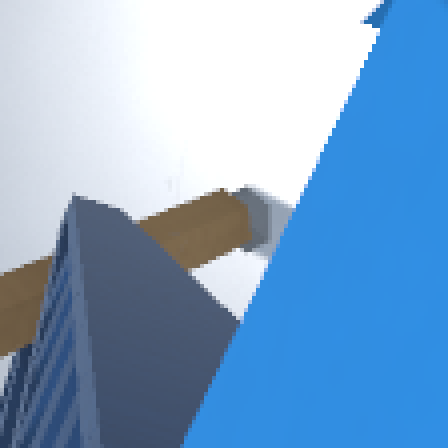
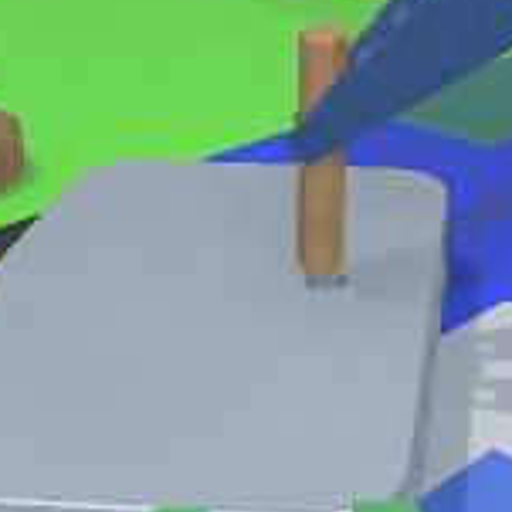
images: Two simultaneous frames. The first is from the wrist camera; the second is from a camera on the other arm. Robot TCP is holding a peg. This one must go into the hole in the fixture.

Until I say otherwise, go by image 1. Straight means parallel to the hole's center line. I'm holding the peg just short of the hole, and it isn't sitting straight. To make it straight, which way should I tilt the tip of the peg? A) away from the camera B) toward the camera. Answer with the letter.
A

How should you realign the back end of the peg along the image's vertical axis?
Tilt it up

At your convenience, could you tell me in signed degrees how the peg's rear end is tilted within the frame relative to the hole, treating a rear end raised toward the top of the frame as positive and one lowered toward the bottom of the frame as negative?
-6°

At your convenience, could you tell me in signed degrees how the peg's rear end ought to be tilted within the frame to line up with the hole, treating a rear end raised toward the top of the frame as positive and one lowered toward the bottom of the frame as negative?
+6°
